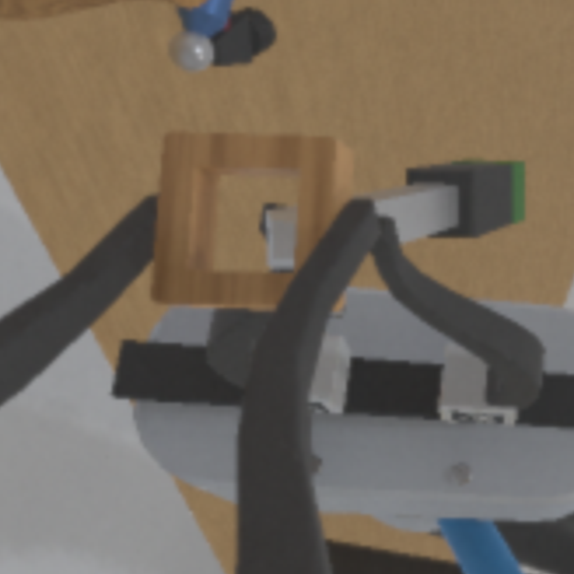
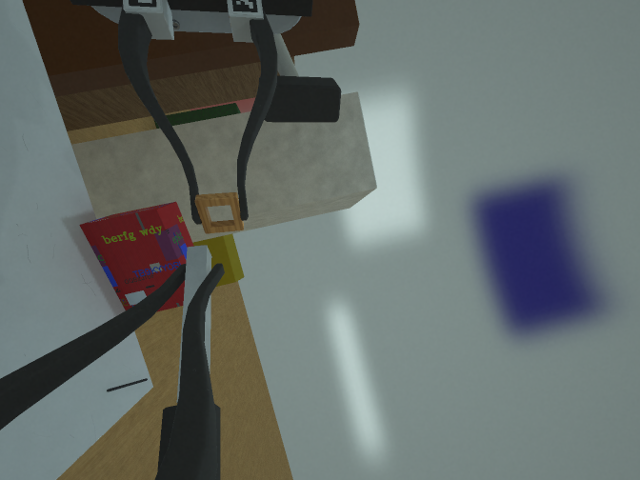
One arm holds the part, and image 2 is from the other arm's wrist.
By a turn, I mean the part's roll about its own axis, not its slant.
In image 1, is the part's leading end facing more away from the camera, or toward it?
Away
